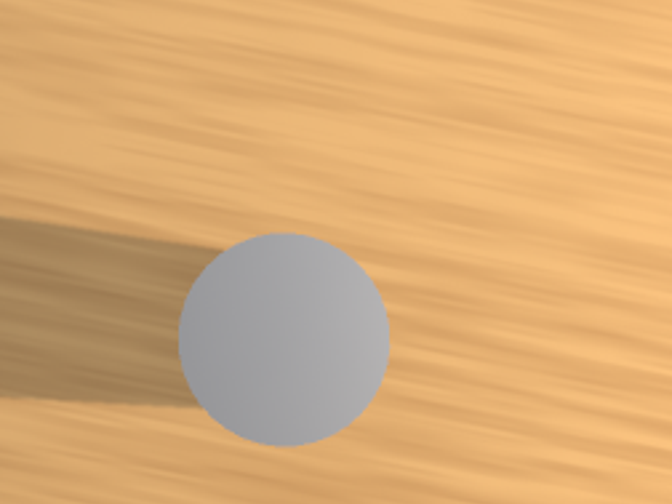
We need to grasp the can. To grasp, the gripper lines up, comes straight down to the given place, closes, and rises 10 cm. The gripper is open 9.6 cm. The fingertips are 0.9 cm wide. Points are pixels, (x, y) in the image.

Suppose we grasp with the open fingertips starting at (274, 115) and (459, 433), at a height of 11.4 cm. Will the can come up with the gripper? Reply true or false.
false
